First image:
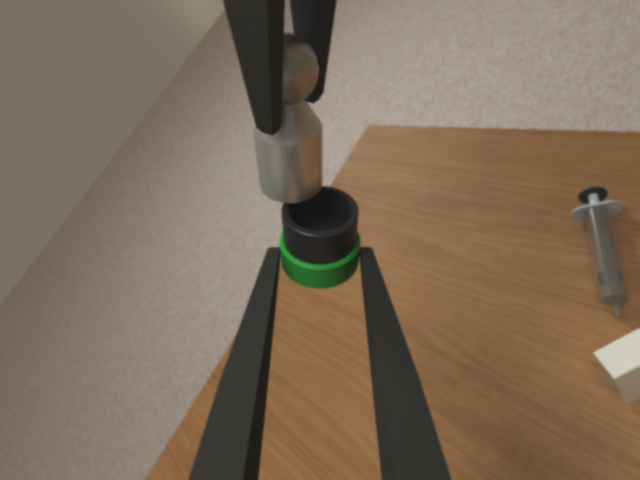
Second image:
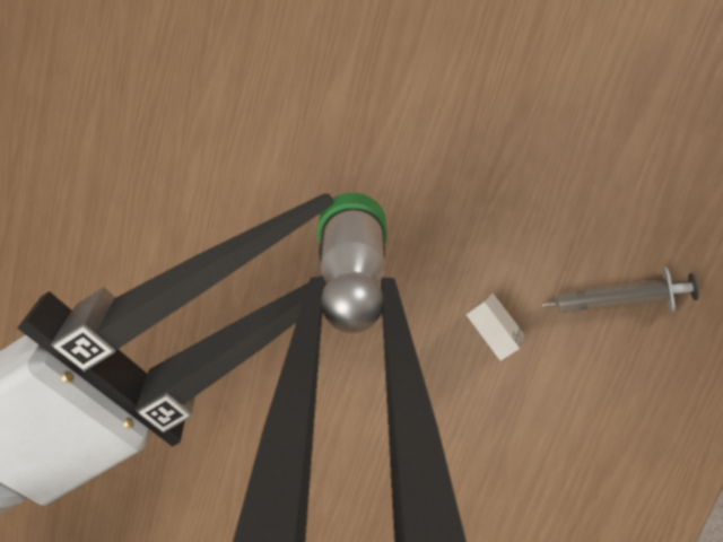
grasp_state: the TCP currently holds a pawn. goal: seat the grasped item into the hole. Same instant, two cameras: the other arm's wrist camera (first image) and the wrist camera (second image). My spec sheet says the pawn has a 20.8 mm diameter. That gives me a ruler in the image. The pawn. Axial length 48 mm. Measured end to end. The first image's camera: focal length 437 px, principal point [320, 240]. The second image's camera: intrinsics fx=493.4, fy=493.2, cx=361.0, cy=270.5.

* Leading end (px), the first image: [291, 184]
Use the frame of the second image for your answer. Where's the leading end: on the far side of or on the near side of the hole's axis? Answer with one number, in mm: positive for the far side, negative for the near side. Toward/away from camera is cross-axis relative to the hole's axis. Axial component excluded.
-12
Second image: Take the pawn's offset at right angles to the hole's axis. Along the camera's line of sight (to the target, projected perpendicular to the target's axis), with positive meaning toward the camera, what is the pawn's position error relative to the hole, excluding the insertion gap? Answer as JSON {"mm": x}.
{"mm": 12}
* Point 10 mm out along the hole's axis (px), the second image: [351, 268]
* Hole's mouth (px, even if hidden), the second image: [351, 254]
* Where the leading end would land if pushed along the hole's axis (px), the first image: [291, 196]
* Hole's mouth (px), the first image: [319, 208]
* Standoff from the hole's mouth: 5 mm
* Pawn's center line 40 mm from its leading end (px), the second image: [352, 304]
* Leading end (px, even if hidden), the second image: [353, 235]
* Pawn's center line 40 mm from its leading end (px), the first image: [284, 65]
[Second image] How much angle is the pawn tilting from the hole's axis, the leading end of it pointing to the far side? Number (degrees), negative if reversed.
0
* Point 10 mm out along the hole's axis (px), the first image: [319, 184]
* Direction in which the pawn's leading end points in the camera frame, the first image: [0.00, 0.71, 0.70]
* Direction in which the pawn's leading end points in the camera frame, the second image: [-0.01, -0.57, 0.82]
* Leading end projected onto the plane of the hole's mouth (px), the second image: [353, 228]
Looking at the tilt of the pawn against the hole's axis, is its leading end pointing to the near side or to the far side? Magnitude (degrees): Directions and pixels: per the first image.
0°
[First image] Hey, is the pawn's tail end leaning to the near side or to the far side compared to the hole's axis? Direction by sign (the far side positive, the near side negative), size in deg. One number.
0
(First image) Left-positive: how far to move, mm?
-9 mm
